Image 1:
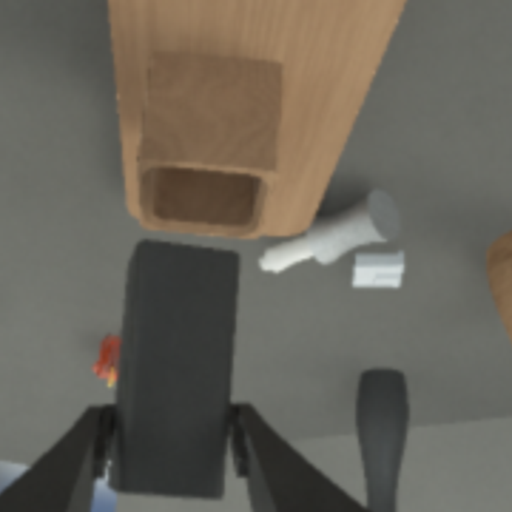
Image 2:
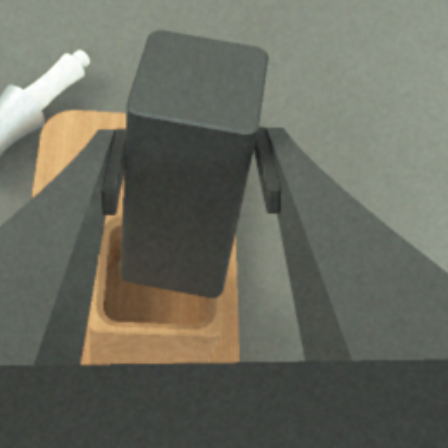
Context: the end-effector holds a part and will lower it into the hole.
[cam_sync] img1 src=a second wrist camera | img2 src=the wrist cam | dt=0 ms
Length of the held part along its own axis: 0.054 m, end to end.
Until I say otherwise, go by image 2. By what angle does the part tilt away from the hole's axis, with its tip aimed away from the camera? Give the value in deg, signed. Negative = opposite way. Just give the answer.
-9

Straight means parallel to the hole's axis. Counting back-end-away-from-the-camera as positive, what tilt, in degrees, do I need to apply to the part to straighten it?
-9 degrees

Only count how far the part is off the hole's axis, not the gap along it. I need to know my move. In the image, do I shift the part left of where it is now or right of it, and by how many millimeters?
Left of it, 3.8 mm

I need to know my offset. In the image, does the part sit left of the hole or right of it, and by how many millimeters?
Right of it, 3.8 mm

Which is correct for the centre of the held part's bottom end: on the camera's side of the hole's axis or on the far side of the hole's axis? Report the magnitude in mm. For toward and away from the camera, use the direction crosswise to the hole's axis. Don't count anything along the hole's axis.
0.4 mm to the camera's side

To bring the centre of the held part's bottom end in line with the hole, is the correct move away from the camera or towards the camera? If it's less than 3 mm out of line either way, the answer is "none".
none

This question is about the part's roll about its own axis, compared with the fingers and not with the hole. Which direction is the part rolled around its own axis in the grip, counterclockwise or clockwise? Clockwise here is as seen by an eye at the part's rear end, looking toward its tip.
Clockwise

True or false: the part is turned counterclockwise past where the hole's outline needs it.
False

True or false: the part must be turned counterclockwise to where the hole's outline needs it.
True

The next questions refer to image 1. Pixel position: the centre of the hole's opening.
[203, 203]

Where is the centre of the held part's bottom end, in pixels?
[181, 259]

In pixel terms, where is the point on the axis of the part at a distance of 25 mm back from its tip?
[172, 365]

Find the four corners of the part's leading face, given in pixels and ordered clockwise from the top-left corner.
[140, 238], [241, 252], [217, 277], [128, 265]

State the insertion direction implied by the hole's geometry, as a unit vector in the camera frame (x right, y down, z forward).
[0.10, -0.95, 0.29]

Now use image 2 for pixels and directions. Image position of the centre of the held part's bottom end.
[178, 247]

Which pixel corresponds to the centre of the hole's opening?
[157, 270]

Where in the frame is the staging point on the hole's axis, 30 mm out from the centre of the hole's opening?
[167, 213]

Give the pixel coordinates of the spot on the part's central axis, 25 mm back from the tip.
[187, 178]

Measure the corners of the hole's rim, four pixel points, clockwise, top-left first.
[109, 221], [208, 226], [209, 322], [102, 318]

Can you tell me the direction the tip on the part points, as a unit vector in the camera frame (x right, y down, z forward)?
[-0.09, 0.72, 0.69]

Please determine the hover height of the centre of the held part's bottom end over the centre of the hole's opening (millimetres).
15.6

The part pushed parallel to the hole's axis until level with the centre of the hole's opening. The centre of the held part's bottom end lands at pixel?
[172, 274]

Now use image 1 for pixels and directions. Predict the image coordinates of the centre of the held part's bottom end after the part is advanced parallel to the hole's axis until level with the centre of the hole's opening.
[187, 200]

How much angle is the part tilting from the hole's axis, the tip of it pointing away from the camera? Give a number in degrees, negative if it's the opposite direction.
-9

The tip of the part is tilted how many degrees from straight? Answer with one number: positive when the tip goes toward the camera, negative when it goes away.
+9°
